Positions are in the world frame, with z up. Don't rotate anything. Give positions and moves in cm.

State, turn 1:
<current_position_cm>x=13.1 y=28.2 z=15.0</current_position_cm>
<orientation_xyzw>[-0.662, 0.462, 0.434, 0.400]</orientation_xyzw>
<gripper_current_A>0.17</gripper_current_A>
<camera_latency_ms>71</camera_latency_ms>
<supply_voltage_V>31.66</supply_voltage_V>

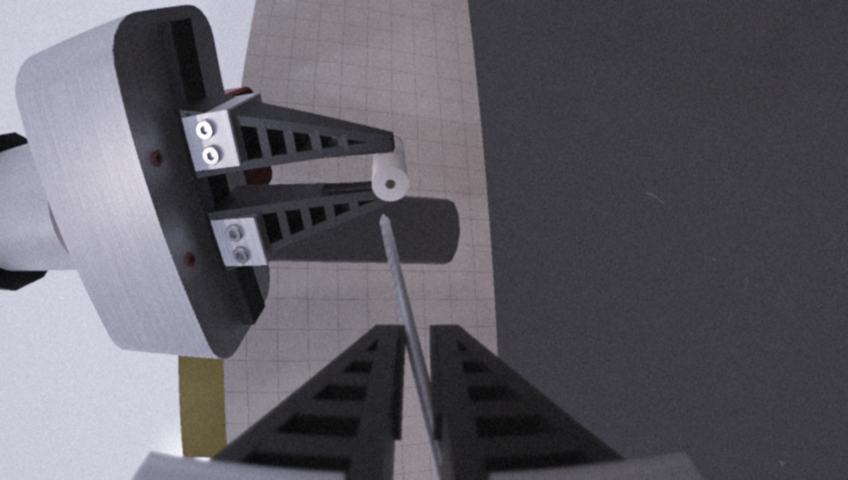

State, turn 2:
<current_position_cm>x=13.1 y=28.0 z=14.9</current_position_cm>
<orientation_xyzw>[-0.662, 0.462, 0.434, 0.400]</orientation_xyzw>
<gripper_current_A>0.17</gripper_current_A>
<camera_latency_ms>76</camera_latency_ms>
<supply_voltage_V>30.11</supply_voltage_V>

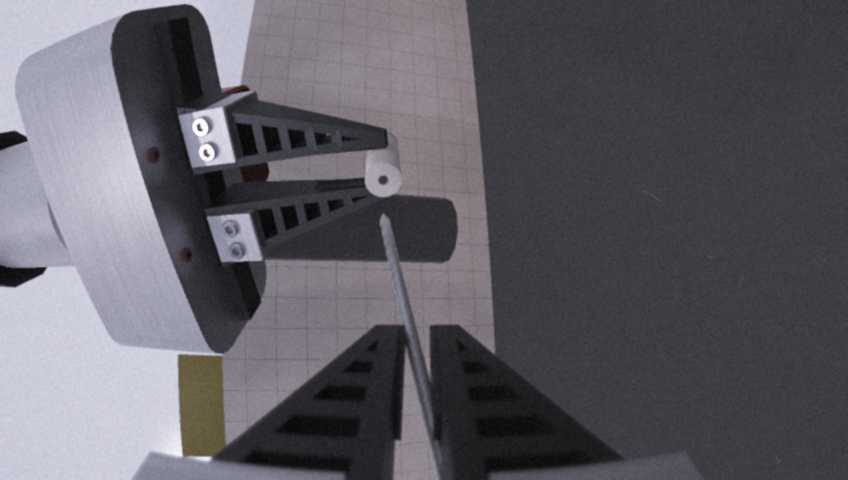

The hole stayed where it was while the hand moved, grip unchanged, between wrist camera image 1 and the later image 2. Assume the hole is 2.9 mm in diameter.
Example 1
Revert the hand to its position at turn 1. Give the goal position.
x=13.1 y=28.2 z=15.0

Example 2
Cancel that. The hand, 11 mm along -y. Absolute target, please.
x=13.1 y=26.9 z=14.9

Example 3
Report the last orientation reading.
[-0.662, 0.462, 0.434, 0.400]
